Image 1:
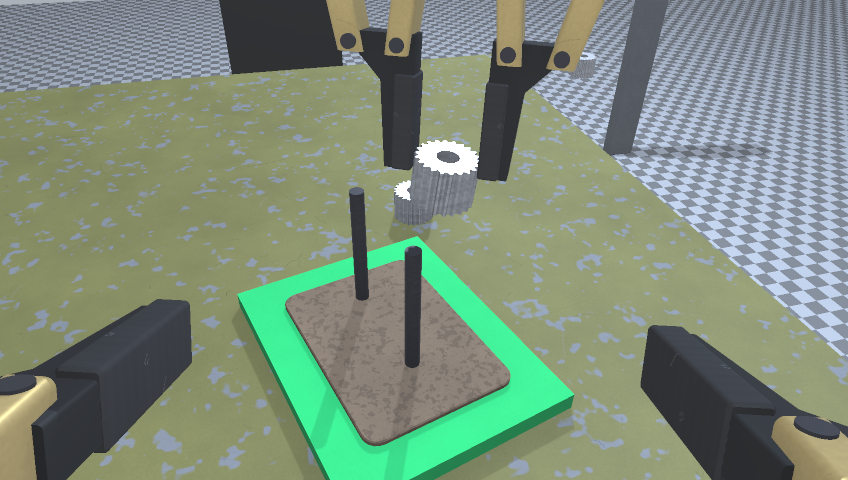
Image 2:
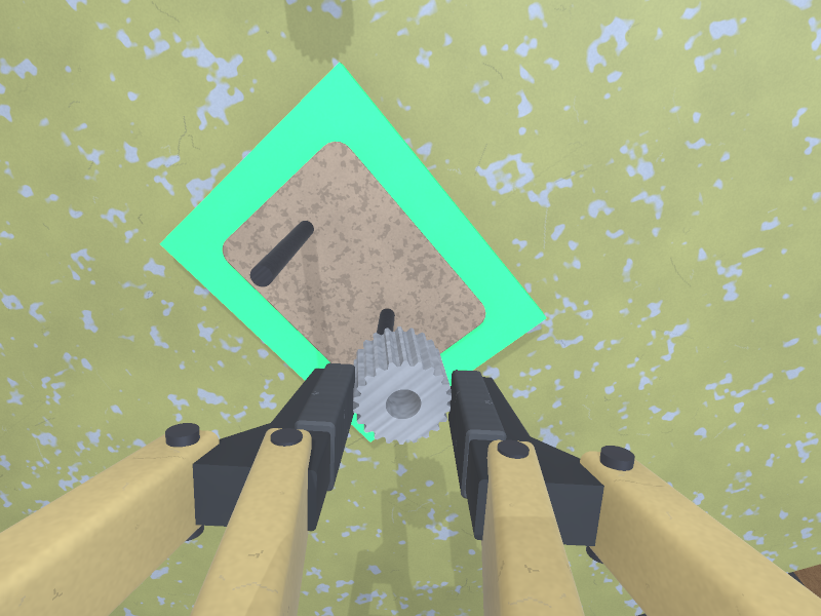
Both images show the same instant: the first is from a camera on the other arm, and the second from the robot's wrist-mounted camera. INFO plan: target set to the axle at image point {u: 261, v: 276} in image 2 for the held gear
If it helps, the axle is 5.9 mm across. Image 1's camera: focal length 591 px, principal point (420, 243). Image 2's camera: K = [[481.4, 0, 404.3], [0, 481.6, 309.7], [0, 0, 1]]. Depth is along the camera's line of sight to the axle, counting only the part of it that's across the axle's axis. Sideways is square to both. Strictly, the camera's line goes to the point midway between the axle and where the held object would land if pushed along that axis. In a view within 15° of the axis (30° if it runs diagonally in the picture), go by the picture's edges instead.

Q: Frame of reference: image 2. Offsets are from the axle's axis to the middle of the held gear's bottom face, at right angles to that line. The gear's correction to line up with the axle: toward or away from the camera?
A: Toward
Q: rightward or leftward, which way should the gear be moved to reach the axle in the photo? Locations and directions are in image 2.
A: leftward
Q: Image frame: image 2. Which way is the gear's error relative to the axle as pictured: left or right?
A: Right
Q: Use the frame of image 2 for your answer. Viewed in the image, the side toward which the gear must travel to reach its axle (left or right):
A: Left
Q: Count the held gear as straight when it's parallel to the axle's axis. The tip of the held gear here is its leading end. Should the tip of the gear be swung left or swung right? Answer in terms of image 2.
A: It should be swung right.
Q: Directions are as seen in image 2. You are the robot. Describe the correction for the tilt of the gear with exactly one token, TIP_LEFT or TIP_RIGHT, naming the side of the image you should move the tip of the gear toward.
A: TIP_RIGHT
